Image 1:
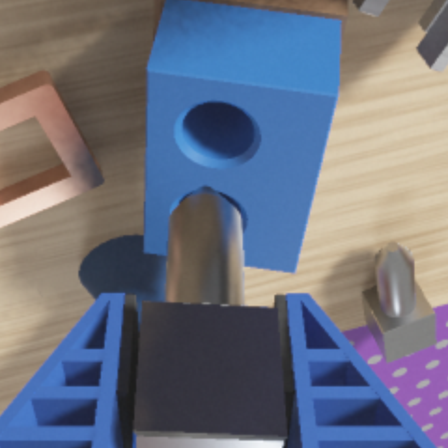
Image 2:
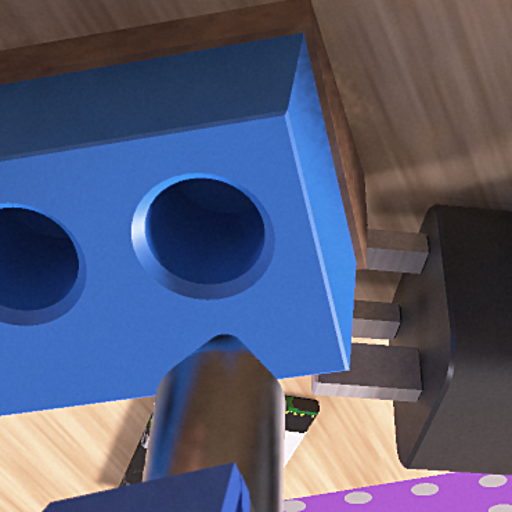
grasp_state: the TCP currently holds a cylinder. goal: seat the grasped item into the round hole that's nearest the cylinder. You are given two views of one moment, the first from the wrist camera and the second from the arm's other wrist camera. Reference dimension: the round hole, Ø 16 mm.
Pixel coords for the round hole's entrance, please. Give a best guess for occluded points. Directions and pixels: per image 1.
[217, 135]
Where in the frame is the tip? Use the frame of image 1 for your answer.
[205, 194]
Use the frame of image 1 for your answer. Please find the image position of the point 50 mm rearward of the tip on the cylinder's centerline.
[205, 419]
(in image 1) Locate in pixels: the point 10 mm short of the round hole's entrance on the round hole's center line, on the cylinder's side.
[212, 167]
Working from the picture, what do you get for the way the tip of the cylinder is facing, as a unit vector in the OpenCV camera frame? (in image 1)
[0.00, -0.74, 0.67]
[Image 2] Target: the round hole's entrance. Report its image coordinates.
[202, 237]
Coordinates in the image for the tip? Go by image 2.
[225, 348]
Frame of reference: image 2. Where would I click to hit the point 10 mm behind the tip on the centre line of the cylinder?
[219, 417]
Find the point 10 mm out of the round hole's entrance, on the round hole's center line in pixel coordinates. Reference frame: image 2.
[190, 280]
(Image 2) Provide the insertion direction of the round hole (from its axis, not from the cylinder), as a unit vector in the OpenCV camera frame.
[0.07, -0.33, 0.94]
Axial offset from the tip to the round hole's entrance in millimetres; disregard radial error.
25.0 mm
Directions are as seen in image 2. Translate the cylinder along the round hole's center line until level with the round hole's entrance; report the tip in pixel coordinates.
[252, 229]
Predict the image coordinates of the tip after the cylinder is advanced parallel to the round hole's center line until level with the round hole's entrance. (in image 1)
[219, 111]
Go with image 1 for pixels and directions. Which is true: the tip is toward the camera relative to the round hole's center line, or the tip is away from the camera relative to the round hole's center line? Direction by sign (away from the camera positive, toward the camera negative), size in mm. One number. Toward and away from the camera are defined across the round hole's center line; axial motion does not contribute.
-6.6
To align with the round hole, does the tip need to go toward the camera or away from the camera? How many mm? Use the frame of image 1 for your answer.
away, 6.6 mm
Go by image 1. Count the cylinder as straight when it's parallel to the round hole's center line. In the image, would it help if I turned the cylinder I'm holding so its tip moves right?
Yes
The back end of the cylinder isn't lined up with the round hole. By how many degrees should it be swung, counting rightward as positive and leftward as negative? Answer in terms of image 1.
-7°
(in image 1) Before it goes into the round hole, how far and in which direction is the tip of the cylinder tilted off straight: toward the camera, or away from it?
3° away from the camera
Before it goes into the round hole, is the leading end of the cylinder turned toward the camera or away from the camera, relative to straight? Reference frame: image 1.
away
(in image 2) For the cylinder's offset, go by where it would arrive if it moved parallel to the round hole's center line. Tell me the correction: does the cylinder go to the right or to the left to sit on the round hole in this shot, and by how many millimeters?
To the left, 5.9 millimeters
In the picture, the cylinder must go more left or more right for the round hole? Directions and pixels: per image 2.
More left
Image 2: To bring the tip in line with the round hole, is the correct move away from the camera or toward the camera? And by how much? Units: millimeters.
away, 3.0 mm
